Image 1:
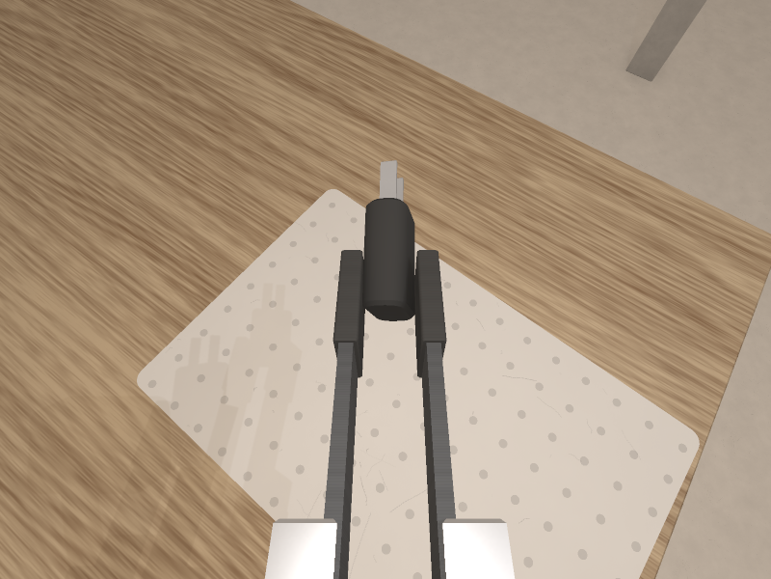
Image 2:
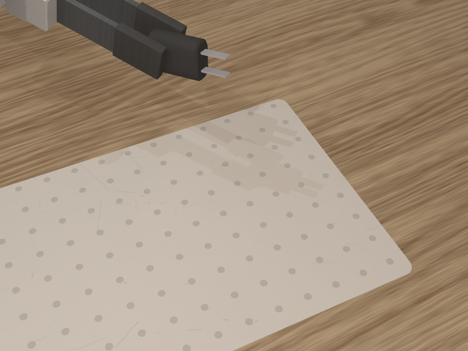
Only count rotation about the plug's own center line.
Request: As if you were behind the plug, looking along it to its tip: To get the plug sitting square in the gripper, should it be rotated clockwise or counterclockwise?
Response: clockwise
